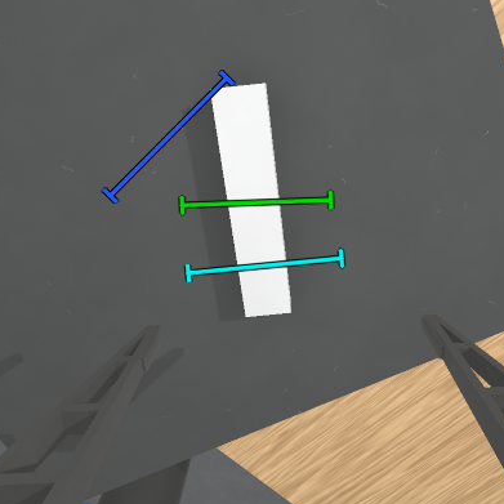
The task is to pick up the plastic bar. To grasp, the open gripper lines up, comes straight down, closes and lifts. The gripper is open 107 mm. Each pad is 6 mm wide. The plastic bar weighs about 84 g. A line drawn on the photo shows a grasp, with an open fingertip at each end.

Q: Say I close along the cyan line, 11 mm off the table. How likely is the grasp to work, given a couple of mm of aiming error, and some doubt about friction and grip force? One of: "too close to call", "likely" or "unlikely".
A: likely
